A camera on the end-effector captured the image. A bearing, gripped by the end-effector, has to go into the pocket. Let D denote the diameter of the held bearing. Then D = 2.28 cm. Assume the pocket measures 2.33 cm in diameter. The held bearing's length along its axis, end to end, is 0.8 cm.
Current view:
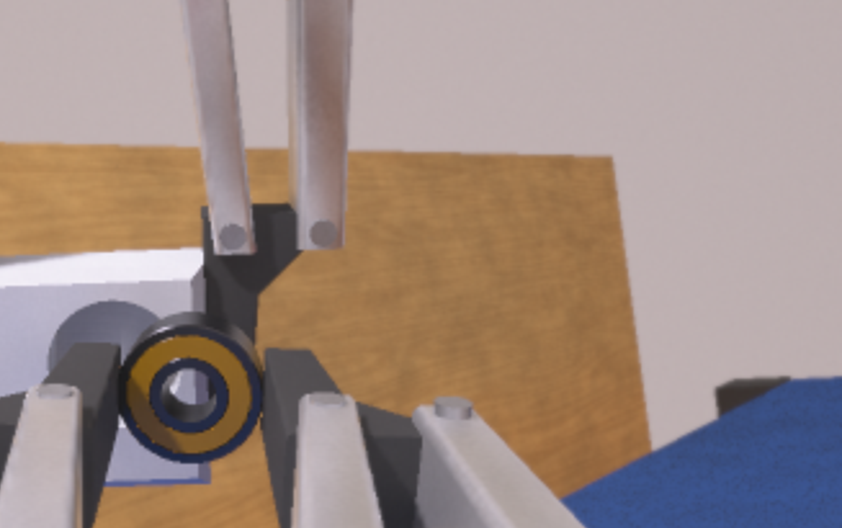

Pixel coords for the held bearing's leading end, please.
[193, 379]
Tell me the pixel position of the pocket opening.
[114, 365]
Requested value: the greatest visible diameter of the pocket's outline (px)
134
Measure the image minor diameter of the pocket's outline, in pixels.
126
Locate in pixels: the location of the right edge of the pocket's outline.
[181, 374]
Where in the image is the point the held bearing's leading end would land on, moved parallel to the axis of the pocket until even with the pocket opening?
[193, 361]
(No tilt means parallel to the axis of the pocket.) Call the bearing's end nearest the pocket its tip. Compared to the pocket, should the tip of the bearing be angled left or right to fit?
Left.
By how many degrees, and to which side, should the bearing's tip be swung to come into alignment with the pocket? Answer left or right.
6 degrees, left
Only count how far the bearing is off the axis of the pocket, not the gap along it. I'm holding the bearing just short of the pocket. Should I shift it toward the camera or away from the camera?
I should shift it away from the camera.
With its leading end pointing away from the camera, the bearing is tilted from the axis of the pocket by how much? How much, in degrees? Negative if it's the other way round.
0
